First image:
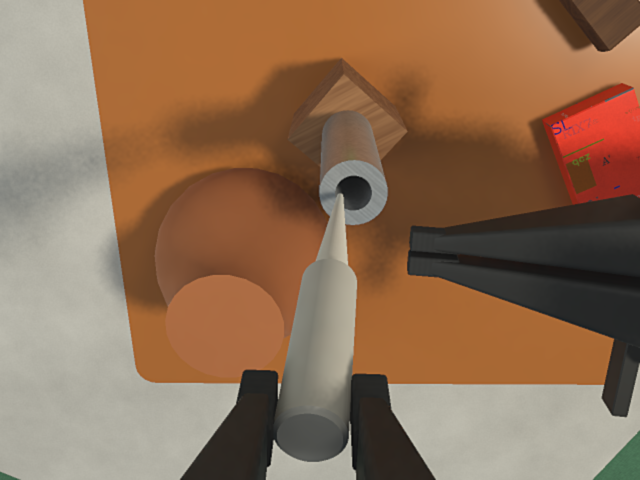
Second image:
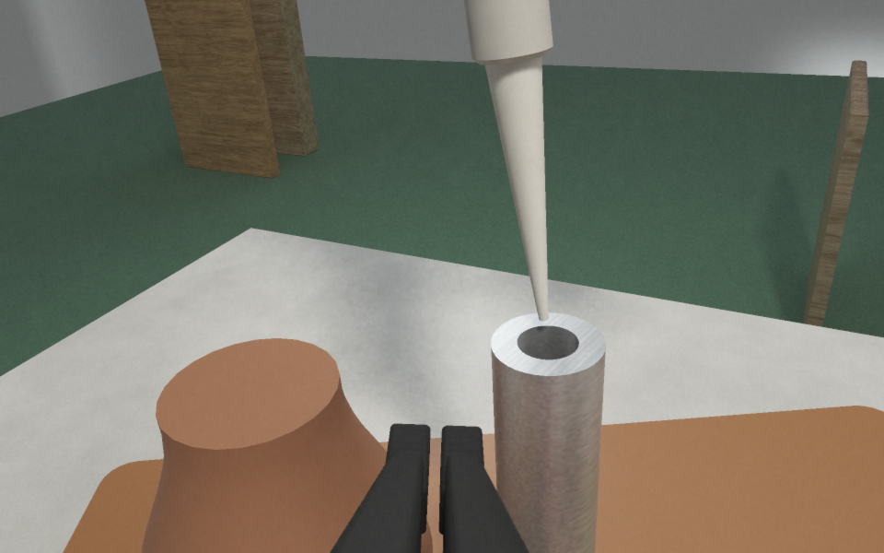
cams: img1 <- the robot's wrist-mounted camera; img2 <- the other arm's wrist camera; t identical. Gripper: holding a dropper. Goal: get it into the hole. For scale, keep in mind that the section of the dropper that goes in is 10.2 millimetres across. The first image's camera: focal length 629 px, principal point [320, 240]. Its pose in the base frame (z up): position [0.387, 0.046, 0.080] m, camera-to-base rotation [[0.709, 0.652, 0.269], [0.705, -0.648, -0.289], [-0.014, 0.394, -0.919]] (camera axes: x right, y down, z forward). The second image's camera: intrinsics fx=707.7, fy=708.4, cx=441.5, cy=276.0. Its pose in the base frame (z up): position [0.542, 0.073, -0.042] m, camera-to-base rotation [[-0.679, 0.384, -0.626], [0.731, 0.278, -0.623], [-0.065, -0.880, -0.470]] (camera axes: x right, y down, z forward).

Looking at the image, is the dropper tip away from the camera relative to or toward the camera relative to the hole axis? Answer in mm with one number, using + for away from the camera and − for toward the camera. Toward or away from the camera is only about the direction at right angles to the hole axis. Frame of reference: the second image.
4.5
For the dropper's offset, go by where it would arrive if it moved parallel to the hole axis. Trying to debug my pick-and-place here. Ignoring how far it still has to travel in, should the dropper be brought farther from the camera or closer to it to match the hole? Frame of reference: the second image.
Closer
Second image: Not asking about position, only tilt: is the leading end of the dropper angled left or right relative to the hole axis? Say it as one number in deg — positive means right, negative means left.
6
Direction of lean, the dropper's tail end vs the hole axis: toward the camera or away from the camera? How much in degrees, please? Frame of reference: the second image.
3 degrees away
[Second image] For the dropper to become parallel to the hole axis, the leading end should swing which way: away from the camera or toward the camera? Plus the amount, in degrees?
3 degrees away
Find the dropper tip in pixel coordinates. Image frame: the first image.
[340, 196]
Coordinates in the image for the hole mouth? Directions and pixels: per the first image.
[353, 193]
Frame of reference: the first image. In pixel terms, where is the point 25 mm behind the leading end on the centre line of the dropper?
[335, 230]
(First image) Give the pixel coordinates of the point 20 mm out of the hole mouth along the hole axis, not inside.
[355, 214]
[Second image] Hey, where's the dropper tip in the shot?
[543, 318]
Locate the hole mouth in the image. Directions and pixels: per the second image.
[547, 342]
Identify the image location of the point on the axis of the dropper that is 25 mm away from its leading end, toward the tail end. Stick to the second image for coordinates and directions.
[530, 205]
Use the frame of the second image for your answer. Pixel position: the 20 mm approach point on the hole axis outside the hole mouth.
[548, 254]
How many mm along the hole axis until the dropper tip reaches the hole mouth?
2.8 mm
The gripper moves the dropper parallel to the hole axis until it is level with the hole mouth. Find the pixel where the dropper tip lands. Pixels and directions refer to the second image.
[543, 330]
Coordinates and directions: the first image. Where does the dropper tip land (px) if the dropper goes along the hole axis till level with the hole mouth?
[340, 193]
